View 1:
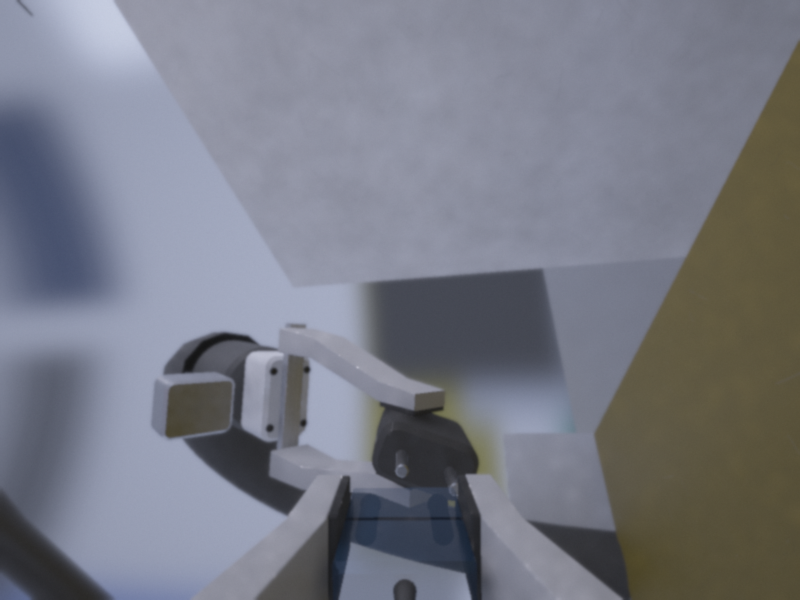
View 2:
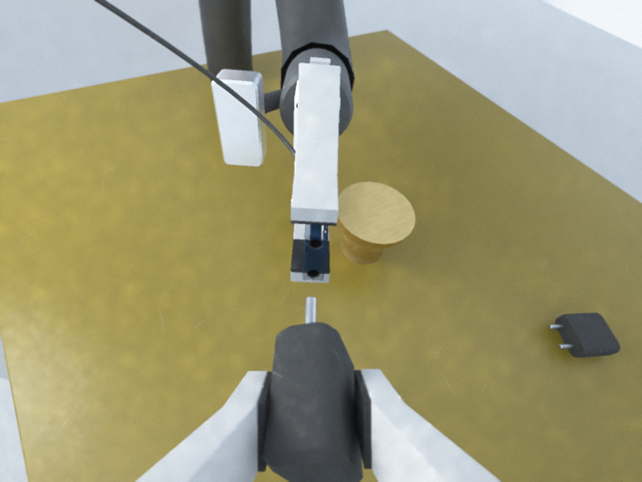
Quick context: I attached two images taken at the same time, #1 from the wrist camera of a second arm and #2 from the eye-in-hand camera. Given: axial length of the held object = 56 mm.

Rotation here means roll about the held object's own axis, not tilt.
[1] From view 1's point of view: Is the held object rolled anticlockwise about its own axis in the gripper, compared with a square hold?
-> no

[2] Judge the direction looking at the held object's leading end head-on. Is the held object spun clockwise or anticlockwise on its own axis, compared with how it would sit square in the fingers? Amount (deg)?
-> 16.1° clockwise

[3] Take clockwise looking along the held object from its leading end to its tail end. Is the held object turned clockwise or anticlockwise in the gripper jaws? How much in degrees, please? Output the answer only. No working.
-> 16.1° clockwise

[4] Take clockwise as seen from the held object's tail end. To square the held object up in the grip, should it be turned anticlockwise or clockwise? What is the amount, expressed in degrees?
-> 16.1° clockwise
